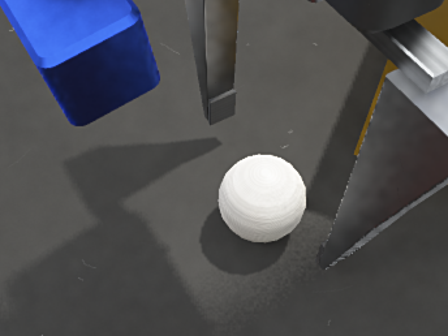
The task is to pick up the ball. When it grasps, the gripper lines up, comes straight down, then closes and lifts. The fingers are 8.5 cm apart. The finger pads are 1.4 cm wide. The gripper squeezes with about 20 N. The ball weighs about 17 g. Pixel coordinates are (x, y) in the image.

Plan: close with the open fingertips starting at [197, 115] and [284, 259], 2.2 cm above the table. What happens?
It's held firmly, and lifts cleanly.
